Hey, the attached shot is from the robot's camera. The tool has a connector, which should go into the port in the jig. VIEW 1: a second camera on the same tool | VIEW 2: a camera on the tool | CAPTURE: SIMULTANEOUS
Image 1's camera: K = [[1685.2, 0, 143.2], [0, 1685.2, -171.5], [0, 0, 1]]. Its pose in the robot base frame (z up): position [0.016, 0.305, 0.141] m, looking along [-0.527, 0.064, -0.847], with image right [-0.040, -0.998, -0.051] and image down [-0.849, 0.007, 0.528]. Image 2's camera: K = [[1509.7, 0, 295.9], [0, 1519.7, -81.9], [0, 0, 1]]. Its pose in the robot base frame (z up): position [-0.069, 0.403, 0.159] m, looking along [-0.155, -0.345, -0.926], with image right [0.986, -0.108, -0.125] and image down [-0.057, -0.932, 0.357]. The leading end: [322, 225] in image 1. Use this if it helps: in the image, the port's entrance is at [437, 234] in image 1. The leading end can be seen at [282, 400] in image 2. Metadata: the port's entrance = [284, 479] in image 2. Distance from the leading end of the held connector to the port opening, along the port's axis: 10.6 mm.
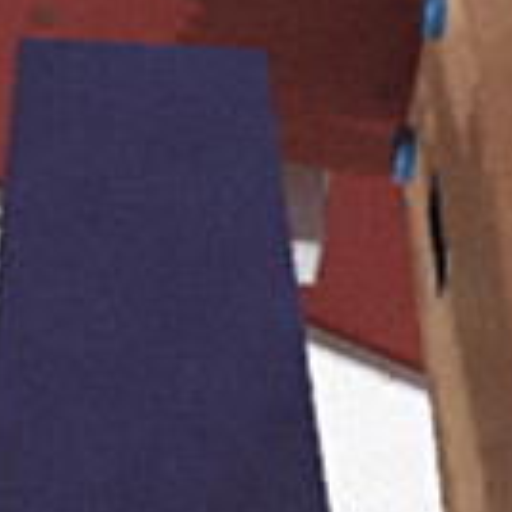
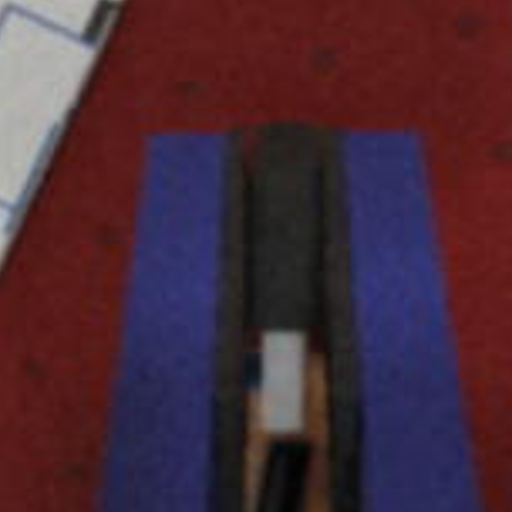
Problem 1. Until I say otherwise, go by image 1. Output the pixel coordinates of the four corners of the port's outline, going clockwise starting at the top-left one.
[435, 168], [448, 265], [439, 303], [427, 205]
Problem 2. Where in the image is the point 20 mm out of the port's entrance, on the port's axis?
[222, 215]
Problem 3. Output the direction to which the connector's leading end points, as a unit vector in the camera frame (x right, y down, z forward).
[0.98, 0.16, -0.12]
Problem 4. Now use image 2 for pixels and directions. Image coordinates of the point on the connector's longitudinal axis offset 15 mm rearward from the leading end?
[284, 272]
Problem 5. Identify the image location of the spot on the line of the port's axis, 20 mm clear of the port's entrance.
[283, 327]
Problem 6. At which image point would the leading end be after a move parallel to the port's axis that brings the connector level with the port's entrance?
[282, 479]
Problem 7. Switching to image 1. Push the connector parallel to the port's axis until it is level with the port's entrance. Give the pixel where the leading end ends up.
[437, 236]
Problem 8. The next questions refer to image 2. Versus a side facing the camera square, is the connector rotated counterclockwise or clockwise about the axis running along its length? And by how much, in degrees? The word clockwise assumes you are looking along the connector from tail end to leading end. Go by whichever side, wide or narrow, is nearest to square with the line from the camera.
Counterclockwise, 1°
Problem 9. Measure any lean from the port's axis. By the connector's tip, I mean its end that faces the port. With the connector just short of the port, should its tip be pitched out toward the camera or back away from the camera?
Back away from the camera
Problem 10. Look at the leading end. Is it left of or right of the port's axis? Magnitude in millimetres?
Left, 0.2 mm
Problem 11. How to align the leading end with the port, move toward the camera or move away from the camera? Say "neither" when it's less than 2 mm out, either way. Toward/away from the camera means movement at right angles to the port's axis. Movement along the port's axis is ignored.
neither
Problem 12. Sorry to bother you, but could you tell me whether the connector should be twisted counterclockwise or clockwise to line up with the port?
Clockwise
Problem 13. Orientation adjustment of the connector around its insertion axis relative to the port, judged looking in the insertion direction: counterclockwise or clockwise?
clockwise
